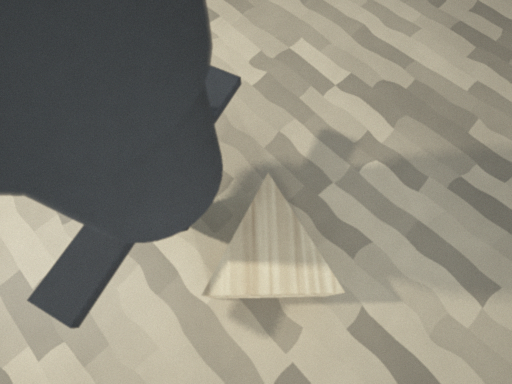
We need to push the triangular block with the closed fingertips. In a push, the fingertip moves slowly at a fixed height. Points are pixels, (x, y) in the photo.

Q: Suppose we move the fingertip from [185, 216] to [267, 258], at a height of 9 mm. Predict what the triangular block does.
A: It slides along with almost no turn.
